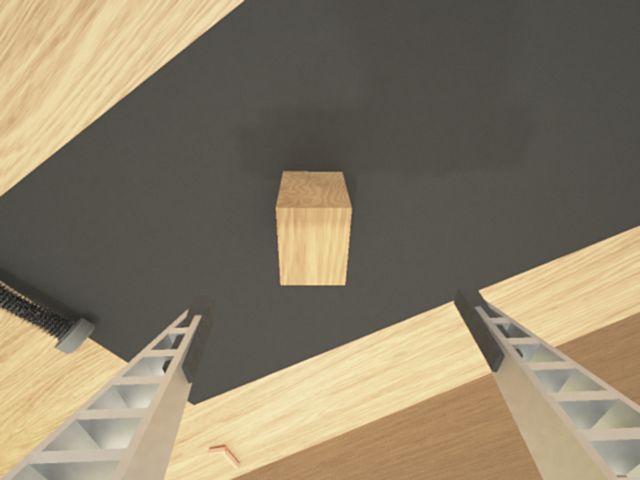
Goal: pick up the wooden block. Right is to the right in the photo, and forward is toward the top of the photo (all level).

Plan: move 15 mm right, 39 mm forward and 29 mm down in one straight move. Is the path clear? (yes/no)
yes

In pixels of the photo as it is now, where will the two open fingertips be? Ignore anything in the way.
(248, 196) and (481, 191)

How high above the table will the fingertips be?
83 mm
